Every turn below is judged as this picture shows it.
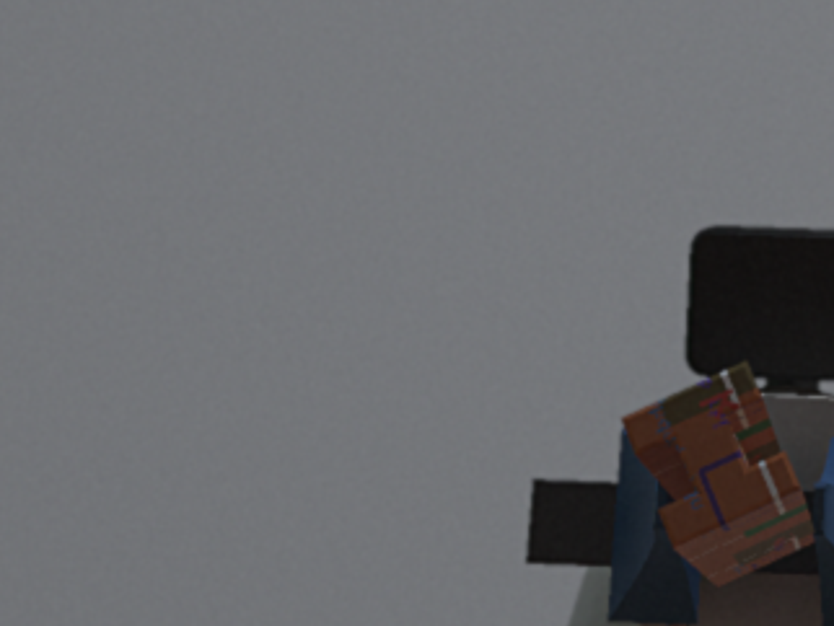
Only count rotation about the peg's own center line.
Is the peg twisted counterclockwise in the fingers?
Yes
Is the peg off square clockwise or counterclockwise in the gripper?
Counterclockwise
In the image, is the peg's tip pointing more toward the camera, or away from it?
Toward
